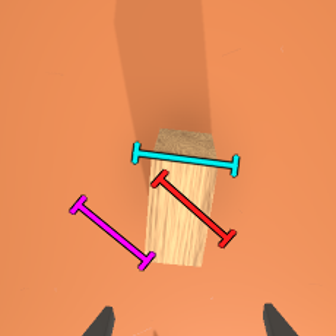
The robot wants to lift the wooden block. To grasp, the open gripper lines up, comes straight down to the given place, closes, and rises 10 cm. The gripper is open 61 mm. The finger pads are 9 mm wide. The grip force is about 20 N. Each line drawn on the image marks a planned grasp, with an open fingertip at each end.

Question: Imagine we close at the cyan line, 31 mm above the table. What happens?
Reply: It's held firmly, and lifts cleanly.
